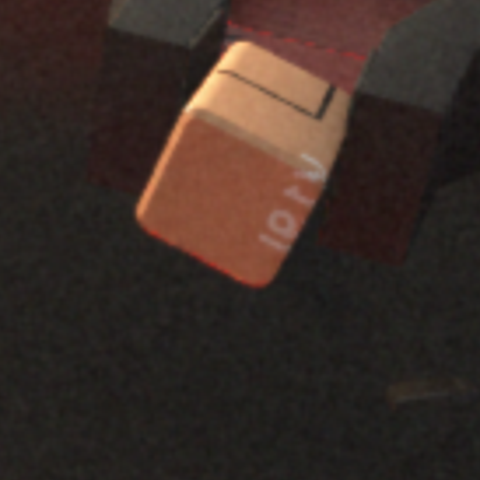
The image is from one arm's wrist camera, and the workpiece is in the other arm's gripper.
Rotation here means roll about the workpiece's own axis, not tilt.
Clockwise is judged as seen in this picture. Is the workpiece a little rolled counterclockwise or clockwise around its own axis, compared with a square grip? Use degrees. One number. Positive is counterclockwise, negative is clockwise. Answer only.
-14.2
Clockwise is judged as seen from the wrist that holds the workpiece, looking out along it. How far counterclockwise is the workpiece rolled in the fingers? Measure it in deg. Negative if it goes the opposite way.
14.2
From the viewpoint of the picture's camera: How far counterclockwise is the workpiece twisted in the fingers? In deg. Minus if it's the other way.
-14.2
